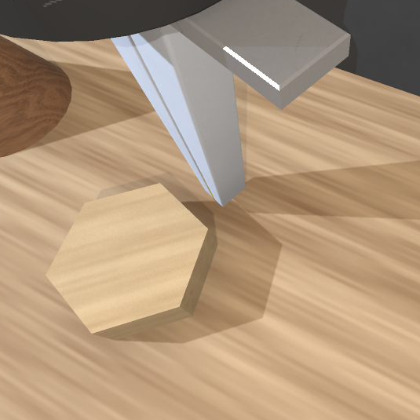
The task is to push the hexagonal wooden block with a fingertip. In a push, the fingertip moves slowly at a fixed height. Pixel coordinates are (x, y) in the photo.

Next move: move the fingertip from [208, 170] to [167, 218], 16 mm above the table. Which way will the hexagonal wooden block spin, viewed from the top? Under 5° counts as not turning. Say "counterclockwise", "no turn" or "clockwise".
no turn
